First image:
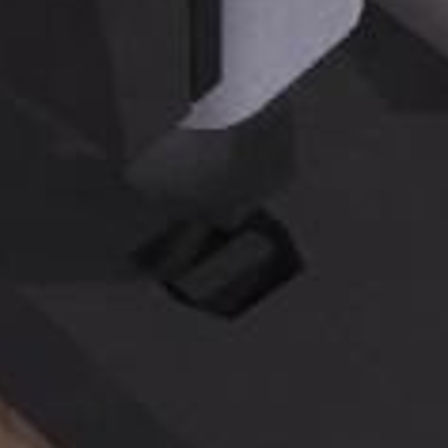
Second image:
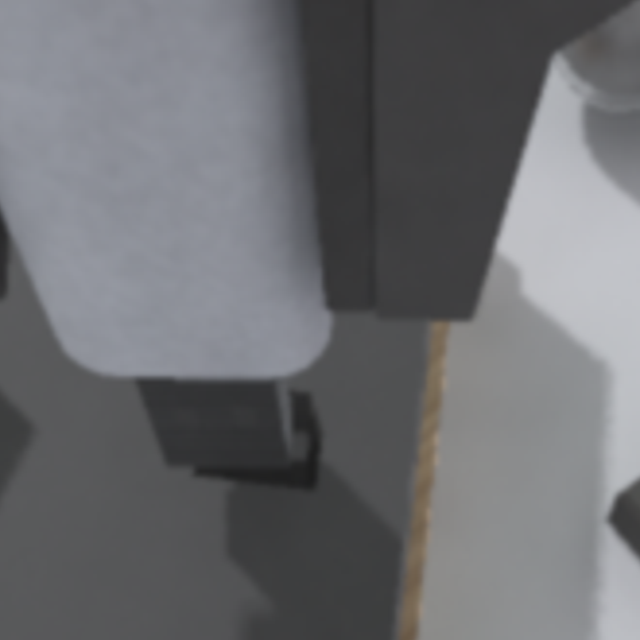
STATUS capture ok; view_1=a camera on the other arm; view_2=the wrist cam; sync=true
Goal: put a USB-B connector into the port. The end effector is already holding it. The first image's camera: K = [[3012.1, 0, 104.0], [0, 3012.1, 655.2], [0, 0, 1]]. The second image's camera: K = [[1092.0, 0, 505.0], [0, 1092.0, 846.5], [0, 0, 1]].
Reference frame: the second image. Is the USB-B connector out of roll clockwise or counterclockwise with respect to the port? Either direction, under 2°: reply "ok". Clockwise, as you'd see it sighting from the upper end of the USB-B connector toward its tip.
counterclockwise

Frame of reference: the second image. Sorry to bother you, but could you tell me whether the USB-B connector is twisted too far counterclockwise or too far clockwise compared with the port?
Counterclockwise

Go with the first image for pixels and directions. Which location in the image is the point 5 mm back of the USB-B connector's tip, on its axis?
(216, 116)

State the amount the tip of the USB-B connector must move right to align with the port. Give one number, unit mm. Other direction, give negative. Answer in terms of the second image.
2

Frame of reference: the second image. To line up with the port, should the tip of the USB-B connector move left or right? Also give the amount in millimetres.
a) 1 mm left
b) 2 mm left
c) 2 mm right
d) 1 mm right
c

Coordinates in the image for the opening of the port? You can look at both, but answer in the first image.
(224, 257)

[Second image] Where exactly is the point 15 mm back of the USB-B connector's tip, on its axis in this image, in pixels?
(186, 248)

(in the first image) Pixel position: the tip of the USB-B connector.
(216, 175)

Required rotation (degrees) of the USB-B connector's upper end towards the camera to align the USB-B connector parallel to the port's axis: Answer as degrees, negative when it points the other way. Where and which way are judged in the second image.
0.3

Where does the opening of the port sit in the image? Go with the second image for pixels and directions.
(261, 434)

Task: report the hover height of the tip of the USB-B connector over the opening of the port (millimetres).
4

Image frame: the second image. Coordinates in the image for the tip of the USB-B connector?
(230, 421)

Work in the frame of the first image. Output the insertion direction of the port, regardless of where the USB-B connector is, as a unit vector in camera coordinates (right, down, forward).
[0.04, 0.54, 0.84]

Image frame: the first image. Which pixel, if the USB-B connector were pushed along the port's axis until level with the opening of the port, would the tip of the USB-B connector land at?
(216, 224)

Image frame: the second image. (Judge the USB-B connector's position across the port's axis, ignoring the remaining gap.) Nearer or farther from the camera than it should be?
nearer

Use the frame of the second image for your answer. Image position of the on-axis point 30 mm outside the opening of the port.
(187, 31)

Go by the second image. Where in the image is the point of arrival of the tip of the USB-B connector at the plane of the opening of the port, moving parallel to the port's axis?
(238, 459)
